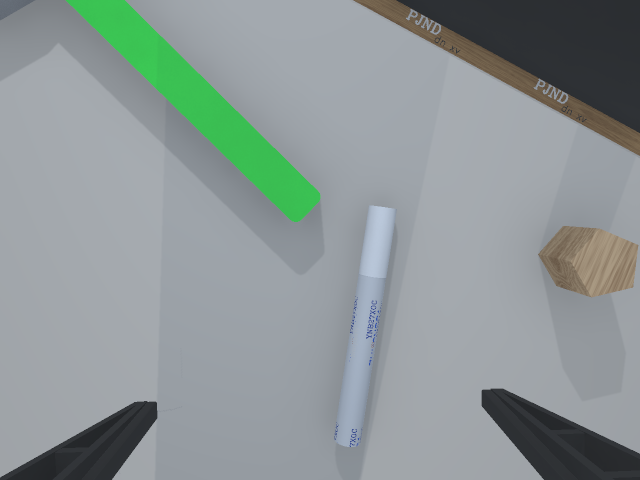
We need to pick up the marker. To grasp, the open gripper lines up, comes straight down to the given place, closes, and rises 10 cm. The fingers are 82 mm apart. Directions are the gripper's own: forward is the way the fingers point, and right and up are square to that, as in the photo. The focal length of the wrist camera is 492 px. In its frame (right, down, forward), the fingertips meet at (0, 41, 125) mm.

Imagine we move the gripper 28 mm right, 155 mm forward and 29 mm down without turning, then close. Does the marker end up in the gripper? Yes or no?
No
